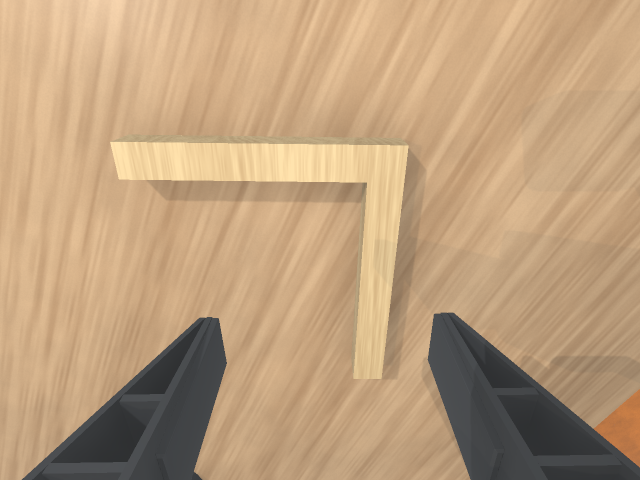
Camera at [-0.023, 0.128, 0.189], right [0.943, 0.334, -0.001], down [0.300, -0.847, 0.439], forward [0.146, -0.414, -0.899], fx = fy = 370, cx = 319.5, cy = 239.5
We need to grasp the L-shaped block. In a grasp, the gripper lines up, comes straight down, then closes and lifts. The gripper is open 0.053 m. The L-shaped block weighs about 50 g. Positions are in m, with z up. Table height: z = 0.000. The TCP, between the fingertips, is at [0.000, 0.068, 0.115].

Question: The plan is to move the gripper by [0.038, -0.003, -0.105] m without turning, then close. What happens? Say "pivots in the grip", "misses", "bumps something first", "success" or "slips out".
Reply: success

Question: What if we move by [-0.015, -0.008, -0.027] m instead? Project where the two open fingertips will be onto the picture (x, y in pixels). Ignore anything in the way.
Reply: [194, 289] and [356, 285]

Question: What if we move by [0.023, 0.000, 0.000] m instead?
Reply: [309, 363] and [510, 360]
